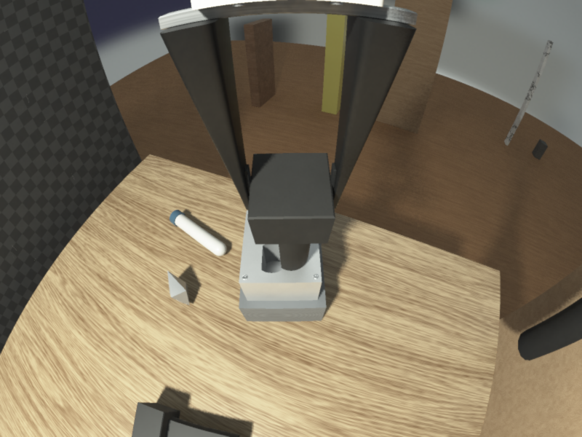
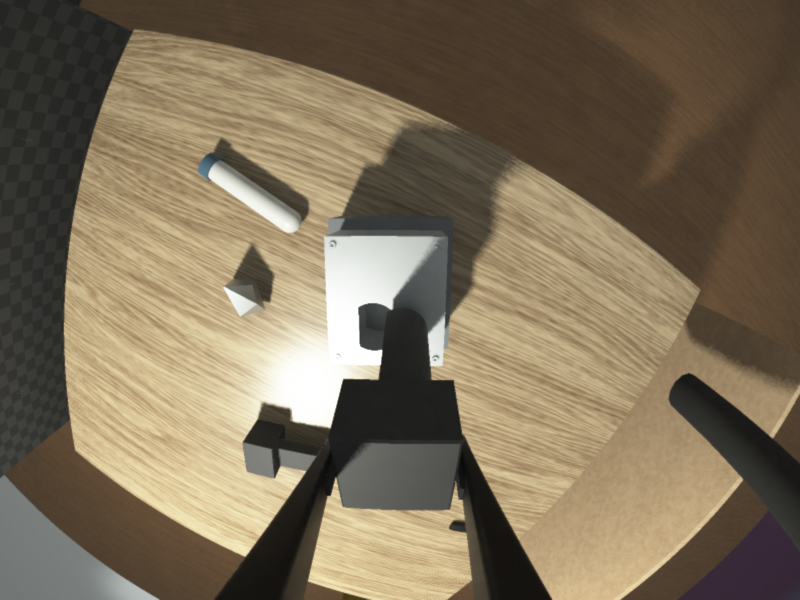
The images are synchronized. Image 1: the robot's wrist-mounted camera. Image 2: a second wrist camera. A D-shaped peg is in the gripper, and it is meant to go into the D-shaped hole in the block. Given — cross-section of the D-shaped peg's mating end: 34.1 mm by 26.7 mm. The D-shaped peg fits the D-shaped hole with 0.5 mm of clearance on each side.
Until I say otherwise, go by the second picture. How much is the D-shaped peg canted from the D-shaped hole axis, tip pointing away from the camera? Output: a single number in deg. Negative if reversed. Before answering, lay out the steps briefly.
Tip at (401, 329)
50 mm back along its center line: (400, 375)
If it were straight, that would be at (399, 362)
The difference has a component of 13.1 px away from the camera
At about 1.65 px/mm, that's 13.1 / 1.65 = 7.9 mm
Its back end leans asin(7.9 / 50) = 9° that way, so its tip points toward the camera
Final answer: -9

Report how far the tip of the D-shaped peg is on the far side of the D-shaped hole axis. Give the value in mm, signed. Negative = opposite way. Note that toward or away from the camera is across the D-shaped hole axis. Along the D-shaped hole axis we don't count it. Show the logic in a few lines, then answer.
The second picture: tip at (401, 329), D-shaped hole at (373, 327)
The first picture: tip at (291, 254), D-shaped hole at (272, 257)
Let g be the gap along the axis, d the offset away from the second picture's camera, and s the offset to the right in the second picture
s ≈ 19.0 mm
In the second picture it looks -3.8 mm out along the axis: 0.36 g + 0.93 d - 0.1 s = -3.8
In the first picture it looks -0.3 mm out along the axis: 0.49 g - 0.82 d - 0.28 s = -0.3
Solving: g = 4.1 mm, d = -3.6 mm
Final answer: -3.6
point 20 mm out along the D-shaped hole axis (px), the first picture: (270, 247)
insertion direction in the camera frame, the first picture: [0.01, 0.61, 0.79]
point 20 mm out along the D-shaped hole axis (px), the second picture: (370, 338)
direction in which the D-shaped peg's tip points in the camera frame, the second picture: [0.02, -0.42, 0.91]
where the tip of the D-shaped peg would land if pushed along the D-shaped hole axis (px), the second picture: (402, 327)
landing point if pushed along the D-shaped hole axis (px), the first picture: (291, 256)
